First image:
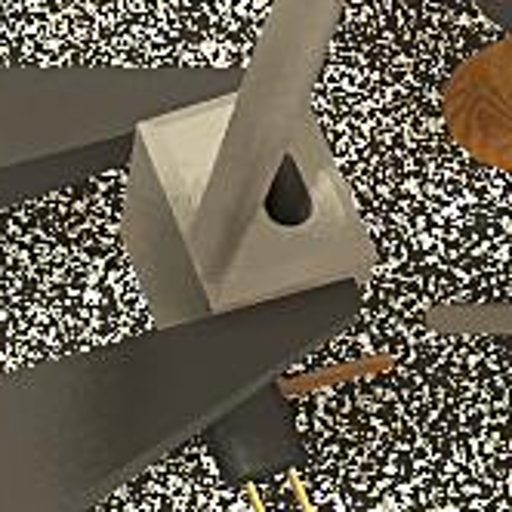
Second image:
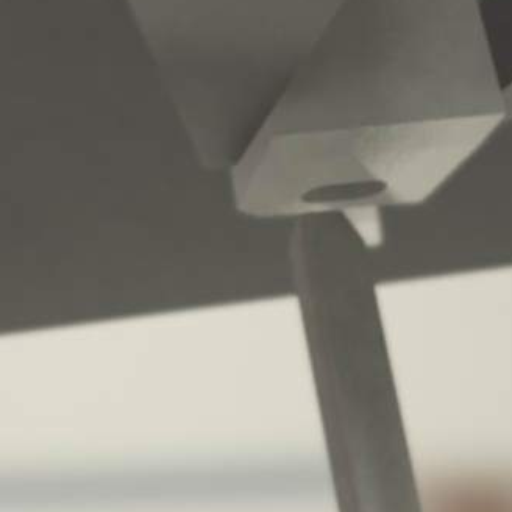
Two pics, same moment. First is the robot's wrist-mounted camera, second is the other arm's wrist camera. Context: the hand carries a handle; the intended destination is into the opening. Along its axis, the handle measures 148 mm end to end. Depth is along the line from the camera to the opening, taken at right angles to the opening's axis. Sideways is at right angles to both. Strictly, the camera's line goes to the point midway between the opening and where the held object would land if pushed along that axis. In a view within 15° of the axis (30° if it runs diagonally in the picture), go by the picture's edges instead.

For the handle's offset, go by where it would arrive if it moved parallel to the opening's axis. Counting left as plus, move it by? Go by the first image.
-5.4 mm
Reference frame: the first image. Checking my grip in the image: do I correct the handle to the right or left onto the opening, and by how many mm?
Right, 5.4 mm
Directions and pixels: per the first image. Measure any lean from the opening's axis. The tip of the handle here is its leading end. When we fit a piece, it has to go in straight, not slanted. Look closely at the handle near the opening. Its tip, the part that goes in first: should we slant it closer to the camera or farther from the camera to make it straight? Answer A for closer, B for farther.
B
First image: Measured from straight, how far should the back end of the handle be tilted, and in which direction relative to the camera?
3°, toward the camera
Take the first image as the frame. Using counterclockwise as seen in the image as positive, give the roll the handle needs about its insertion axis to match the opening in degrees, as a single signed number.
11
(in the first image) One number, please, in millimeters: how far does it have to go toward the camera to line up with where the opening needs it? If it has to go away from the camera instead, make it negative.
-16.5 mm
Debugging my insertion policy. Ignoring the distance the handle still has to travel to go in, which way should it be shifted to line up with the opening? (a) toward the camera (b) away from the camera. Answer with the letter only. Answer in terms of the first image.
b
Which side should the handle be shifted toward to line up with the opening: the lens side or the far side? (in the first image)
the far side
